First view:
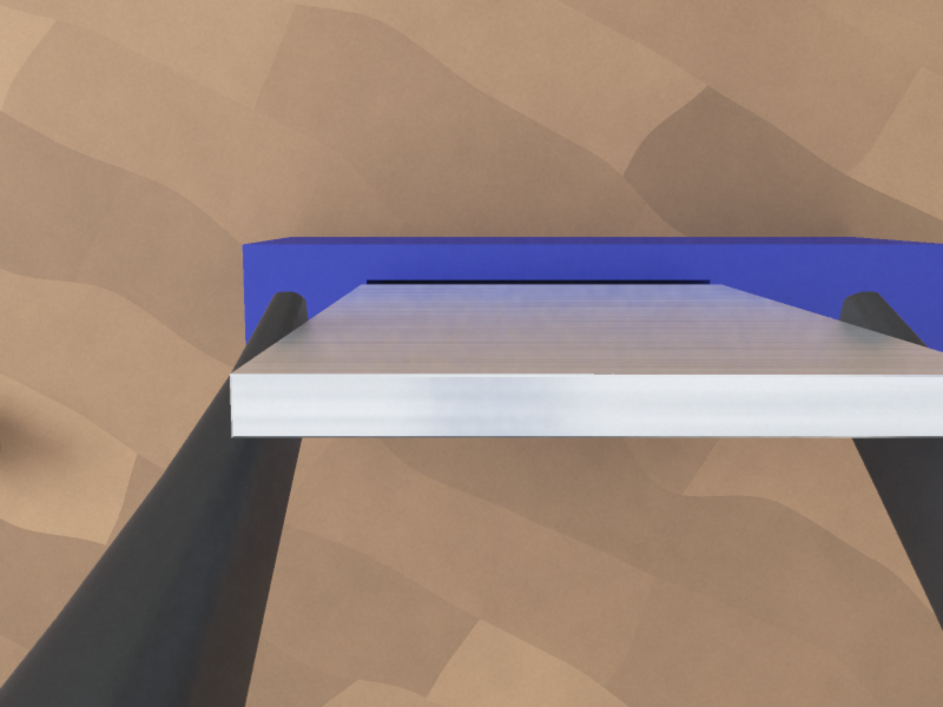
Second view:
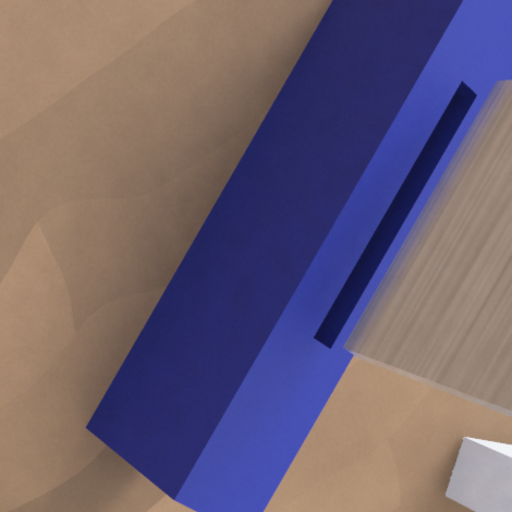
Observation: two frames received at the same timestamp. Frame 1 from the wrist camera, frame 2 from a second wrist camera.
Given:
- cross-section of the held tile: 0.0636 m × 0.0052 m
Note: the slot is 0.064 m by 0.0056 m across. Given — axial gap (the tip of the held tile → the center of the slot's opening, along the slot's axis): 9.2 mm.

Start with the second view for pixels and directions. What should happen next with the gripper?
It's lined up and straight, so push it straight in.
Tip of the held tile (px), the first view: (541, 299)
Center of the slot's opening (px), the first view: (538, 294)
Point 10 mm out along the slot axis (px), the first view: (542, 299)
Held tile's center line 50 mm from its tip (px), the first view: (567, 334)
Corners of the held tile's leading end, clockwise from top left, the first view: (361, 284), (720, 284), (719, 313), (362, 313)
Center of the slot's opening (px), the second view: (395, 215)
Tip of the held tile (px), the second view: (427, 220)
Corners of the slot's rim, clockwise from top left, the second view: (462, 80), (477, 95), (330, 349), (313, 337)
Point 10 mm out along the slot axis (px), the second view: (429, 221)
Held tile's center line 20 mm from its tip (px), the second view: (504, 232)
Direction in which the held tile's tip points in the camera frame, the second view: [-0.38, -0.22, 0.90]
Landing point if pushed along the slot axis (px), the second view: (396, 215)
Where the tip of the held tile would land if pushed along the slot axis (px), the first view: (537, 294)
